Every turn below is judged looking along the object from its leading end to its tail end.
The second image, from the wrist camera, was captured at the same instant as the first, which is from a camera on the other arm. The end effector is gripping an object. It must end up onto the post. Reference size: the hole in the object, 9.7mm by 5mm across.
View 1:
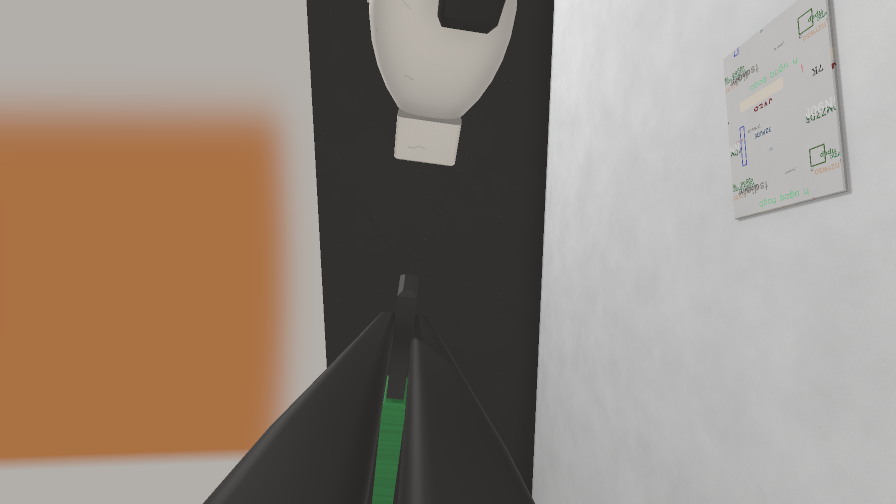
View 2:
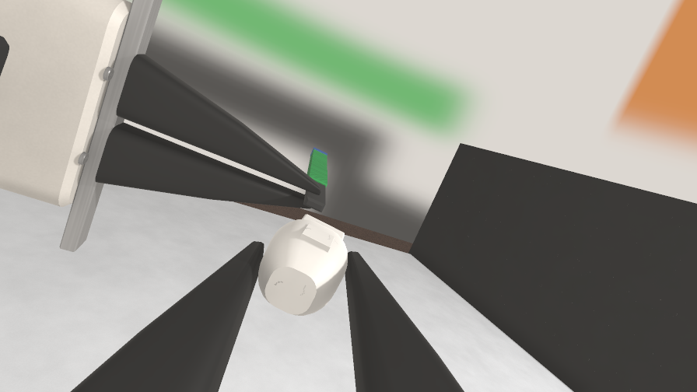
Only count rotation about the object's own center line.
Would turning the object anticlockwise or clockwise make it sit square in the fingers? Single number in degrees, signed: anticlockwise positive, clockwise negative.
-18

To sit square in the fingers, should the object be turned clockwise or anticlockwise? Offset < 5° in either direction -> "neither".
Clockwise
